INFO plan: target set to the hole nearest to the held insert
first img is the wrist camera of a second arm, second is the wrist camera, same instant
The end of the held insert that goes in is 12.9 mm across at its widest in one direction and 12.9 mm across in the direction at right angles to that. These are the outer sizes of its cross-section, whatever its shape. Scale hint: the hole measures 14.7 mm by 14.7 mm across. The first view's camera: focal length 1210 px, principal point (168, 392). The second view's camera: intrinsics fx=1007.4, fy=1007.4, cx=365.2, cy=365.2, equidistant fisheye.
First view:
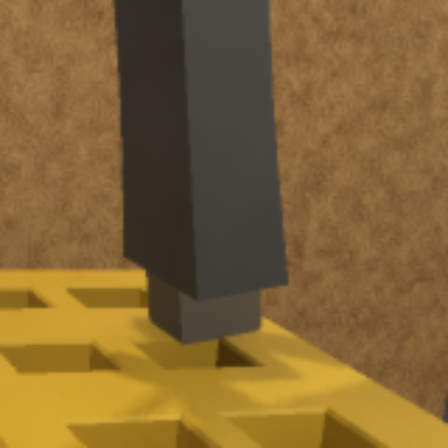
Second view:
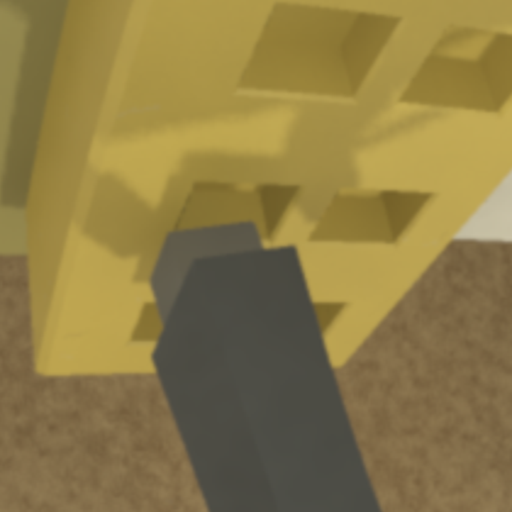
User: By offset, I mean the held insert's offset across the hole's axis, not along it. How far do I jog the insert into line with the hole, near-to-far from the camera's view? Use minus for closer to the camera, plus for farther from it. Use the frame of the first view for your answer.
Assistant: -7 mm
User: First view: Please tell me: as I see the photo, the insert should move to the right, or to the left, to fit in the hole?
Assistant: To the left
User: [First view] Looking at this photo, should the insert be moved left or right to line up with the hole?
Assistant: It should be moved left.
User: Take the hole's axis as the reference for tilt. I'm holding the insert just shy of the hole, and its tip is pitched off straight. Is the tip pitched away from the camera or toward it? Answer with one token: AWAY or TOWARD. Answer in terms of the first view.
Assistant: AWAY
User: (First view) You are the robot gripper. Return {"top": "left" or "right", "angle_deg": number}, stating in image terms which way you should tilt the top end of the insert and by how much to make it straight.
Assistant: {"top": "right", "angle_deg": 8}
